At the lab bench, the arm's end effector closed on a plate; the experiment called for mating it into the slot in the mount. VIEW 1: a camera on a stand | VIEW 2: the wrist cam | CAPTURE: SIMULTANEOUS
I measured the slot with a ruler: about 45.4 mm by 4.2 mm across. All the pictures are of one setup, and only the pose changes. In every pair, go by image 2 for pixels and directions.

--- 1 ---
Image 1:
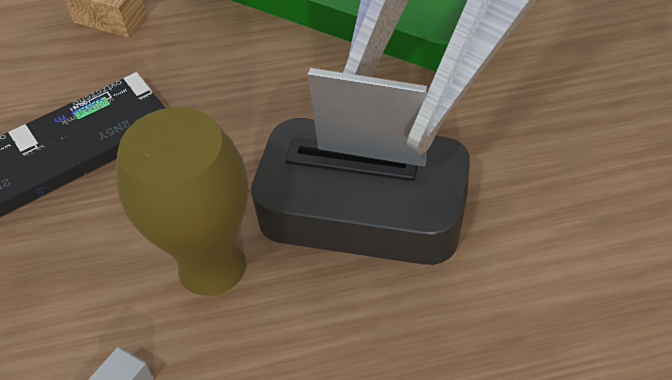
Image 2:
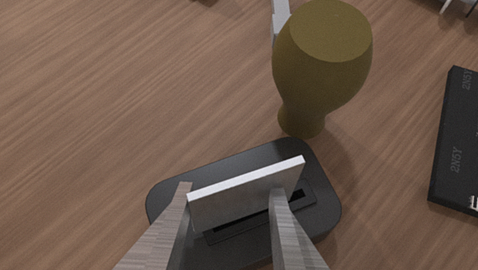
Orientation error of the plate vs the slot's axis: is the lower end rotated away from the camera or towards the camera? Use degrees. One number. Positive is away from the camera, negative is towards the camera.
0.0

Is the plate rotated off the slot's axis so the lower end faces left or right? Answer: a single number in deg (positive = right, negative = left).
0.0

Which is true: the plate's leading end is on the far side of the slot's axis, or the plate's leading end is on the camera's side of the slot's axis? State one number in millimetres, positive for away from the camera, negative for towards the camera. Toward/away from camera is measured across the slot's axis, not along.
-4.5

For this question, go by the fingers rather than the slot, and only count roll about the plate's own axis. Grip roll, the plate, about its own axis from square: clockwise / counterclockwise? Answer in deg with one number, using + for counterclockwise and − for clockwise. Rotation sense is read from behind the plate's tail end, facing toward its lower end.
+23.6

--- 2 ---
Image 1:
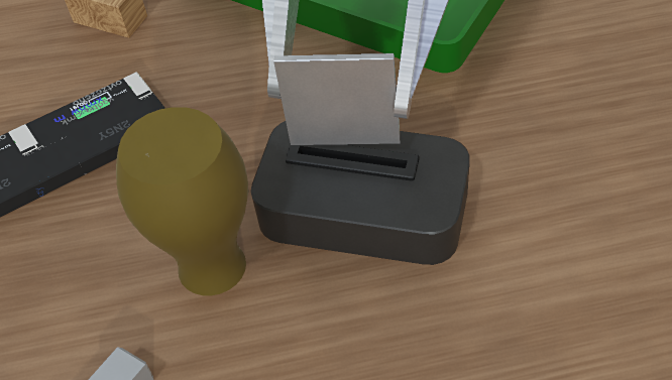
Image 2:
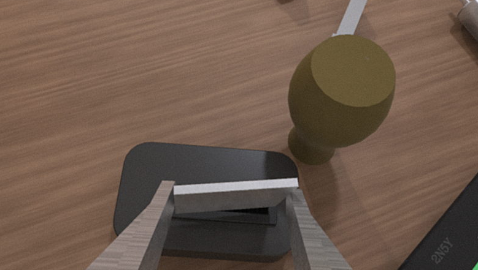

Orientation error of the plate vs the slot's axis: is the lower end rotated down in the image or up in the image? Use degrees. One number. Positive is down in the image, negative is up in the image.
-5.3

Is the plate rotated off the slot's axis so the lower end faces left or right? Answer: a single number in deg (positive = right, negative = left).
-3.0

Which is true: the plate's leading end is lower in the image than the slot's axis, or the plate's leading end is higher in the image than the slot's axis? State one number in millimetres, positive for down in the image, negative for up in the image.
+1.7

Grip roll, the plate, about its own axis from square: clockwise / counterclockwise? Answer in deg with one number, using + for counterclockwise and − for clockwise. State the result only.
+8.6

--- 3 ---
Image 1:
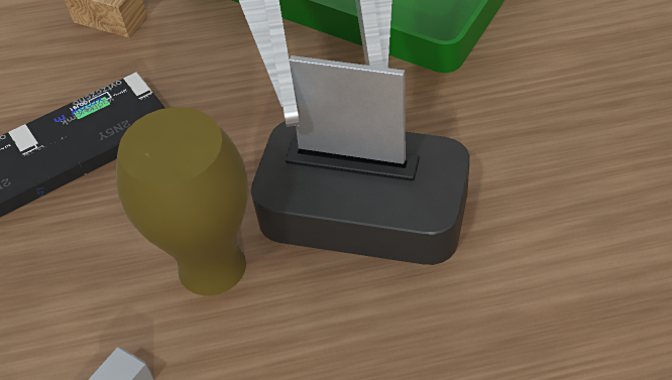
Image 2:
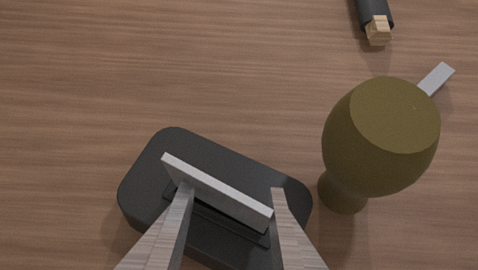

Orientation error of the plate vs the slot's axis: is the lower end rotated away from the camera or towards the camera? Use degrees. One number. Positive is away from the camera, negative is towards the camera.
+10.1

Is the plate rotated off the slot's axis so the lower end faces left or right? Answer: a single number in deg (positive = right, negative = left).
+2.8

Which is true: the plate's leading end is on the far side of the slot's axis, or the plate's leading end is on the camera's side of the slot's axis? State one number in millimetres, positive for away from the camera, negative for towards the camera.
+0.4

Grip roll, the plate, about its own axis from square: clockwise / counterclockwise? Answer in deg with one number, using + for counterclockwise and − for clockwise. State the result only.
-25.1

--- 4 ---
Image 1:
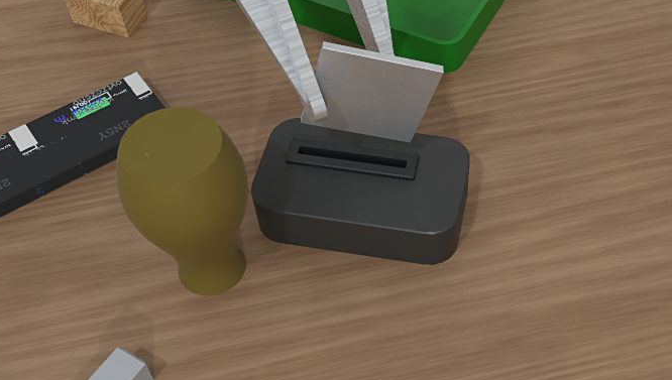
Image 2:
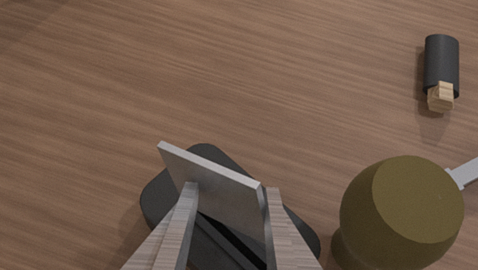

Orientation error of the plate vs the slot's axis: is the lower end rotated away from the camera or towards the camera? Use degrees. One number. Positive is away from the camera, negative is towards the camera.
-9.6

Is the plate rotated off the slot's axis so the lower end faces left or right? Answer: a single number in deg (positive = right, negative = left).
+14.4

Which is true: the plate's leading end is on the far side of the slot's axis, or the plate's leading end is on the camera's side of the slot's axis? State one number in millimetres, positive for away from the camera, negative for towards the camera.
+1.2

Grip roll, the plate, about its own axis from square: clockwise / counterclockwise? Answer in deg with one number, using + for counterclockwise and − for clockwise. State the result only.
-29.3

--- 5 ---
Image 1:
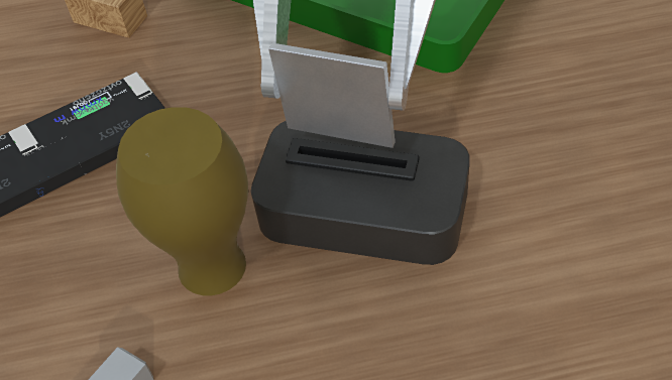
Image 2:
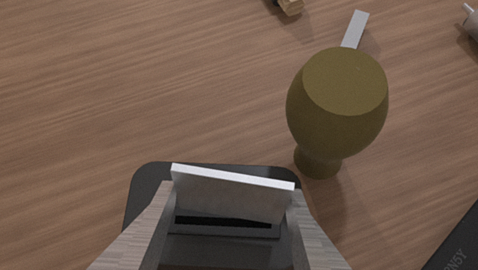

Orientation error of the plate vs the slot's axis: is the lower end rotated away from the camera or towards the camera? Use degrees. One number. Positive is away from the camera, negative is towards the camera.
+0.9

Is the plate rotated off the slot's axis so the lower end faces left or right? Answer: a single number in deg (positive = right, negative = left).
-2.8

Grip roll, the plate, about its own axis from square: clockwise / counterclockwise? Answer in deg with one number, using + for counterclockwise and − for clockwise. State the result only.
-6.1

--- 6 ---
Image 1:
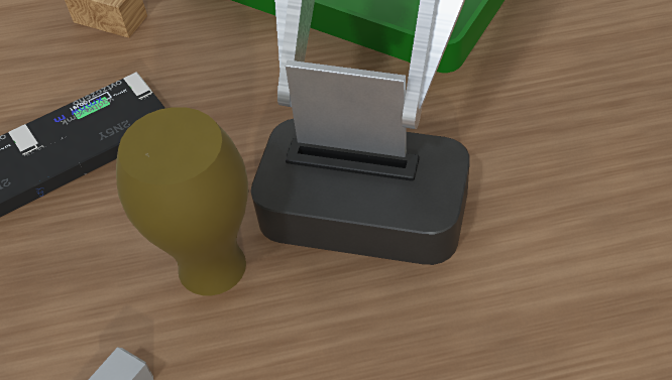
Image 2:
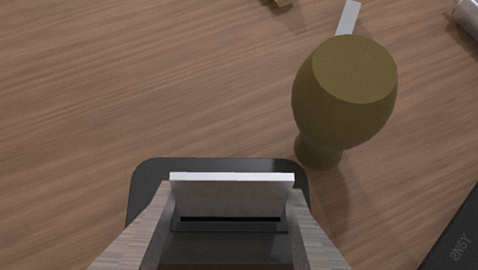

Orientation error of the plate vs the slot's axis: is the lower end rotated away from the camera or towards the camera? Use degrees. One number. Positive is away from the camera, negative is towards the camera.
0.0

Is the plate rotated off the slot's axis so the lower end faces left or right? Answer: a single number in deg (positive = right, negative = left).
+0.2

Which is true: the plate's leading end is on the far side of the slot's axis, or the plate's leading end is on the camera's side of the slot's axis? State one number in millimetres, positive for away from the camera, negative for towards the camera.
-0.1

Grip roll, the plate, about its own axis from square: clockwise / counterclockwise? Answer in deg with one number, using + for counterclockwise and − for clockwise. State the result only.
+3.4
